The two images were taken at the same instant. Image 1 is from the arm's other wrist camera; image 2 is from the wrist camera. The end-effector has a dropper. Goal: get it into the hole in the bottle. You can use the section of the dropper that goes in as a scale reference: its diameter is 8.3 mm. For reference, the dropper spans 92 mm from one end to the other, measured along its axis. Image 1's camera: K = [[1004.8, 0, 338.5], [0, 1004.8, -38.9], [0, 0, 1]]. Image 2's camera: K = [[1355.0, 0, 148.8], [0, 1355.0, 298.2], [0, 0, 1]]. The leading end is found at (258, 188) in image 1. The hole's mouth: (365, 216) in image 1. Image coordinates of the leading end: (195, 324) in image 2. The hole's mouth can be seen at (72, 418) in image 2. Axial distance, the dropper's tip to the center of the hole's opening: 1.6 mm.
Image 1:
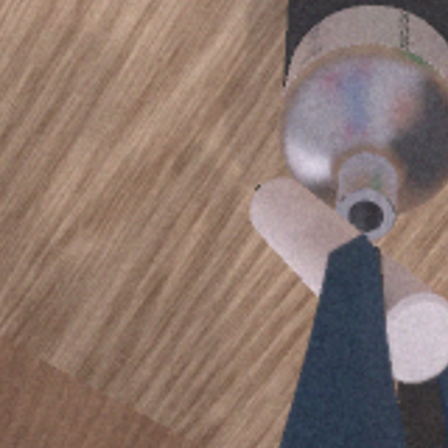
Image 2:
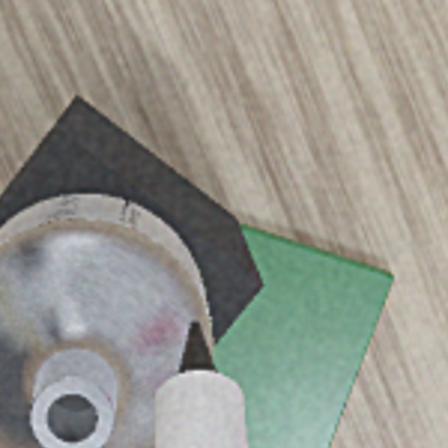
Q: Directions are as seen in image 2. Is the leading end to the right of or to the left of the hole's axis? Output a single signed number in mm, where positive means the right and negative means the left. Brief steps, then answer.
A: Leading end at (195, 324), hole at (72, 418)
Gap along the axis ≈ 1.6 mm
Pushed straight in, it lands at (194, 321)
Its miss has a component of 122.6 px to the right
Scale that way ≈ 5.95 px/mm
Offset = 122.6 / 5.95 = 20.6 mm
=> 20.6
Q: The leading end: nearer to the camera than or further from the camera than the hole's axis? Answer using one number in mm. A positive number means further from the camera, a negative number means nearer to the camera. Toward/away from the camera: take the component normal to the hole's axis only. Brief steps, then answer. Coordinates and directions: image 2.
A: Image 2: leading end at (195, 324), hole at (72, 418)
Image 1: leading end at (258, 188), hole at (365, 216)
Let g be the gap along the axis, d the offset away from image 2's camera, and s the offset to the right in image 2
s ≈ 20.6 mm
In image 2 it looks -18.0 mm out along the axis: 0.33 g + 0.94 d - 0.13 s = -18.0
In image 1 it looks -4.6 mm out along the axis: 0.55 g - 0.49 d - 0.67 s = -4.6
Solving: g = 1.7 mm, d = -16.9 mm
=> -16.9
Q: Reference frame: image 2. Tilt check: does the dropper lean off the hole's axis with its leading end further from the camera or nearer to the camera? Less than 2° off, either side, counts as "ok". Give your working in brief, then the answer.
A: If it were straight, the dropper would be seen about 15° from end-on
It's seen about 44° from end-on
Its rear end leans 44 - 15 = 29° further from the camera, so its leading end points nearer to the camera
=> nearer
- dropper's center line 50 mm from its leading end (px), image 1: (329, 254)
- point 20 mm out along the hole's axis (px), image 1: (362, 266)
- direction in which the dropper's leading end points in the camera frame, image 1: [-0.35, -0.04, 0.94]
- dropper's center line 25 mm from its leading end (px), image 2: (200, 438)
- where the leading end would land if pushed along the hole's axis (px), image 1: (259, 185)
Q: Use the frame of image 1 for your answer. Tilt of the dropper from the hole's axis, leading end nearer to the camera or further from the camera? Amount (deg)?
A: further, 20°
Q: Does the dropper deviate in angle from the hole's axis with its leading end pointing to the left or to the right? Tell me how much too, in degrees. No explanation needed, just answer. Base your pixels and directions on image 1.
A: left, 21°
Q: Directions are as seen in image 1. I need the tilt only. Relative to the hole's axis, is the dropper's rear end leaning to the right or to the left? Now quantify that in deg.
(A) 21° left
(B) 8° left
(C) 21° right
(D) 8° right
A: C
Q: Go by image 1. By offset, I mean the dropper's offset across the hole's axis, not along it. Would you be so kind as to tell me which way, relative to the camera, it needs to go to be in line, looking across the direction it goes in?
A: Away from the camera
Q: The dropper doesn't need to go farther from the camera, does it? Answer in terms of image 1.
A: Yes, it does.
